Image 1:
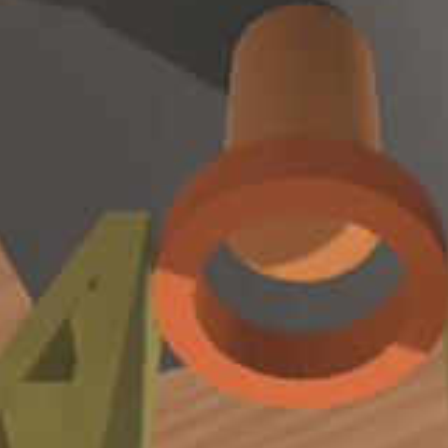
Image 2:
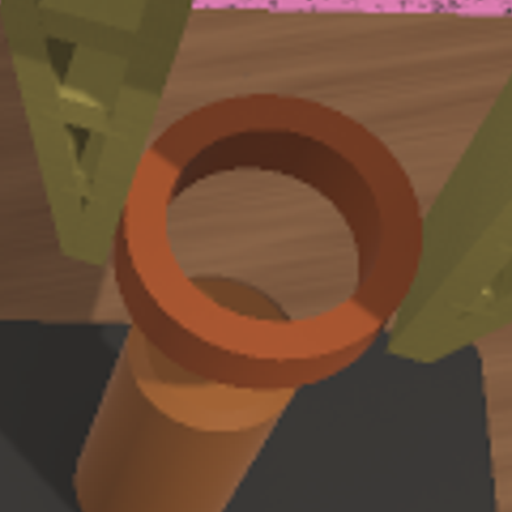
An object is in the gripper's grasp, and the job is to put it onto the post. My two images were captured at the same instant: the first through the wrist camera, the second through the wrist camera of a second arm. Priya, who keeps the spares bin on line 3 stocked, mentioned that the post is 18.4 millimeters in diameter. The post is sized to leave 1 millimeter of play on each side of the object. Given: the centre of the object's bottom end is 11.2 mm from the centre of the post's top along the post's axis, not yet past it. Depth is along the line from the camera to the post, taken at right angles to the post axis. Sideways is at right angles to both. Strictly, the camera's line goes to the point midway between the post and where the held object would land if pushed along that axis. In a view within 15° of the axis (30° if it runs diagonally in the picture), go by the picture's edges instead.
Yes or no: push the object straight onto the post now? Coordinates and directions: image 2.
No. Tilt the object's tail end 3° farther from the camera, pivoting on its leading end. Shift the object 3 mm closer to the camera. Then guide it straight on.
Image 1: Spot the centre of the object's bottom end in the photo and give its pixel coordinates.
[302, 255]
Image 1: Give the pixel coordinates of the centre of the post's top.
[302, 221]
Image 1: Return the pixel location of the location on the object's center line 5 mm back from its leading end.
[302, 287]
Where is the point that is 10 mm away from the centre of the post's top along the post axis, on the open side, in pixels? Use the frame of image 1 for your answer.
[302, 277]
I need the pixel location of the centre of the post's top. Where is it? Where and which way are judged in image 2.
[218, 345]
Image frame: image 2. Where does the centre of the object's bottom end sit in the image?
[254, 260]
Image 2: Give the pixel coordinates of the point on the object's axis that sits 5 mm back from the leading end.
[267, 235]
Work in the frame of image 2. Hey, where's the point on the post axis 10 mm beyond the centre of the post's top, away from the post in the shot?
[242, 296]
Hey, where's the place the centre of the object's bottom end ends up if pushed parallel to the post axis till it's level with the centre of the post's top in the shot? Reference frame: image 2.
[227, 316]
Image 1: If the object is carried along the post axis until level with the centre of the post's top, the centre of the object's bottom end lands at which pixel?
[302, 193]
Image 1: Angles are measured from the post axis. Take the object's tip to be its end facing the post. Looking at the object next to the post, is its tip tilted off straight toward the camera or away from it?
Its tip is tilted off toward the camera.
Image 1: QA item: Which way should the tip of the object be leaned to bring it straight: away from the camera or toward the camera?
The tip should be leaned 3° away from the camera.
